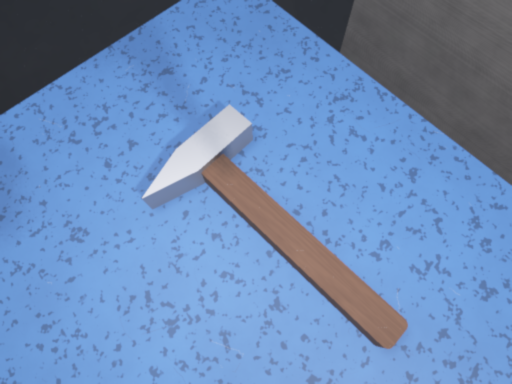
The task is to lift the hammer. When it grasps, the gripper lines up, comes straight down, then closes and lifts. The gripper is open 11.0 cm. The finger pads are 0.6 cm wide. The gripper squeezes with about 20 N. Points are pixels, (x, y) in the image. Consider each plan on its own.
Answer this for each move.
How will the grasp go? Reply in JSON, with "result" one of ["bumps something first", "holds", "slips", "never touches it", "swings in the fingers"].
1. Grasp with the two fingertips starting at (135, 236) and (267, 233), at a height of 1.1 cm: {"result": "bumps something first"}
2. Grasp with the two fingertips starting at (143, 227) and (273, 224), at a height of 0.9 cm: {"result": "bumps something first"}
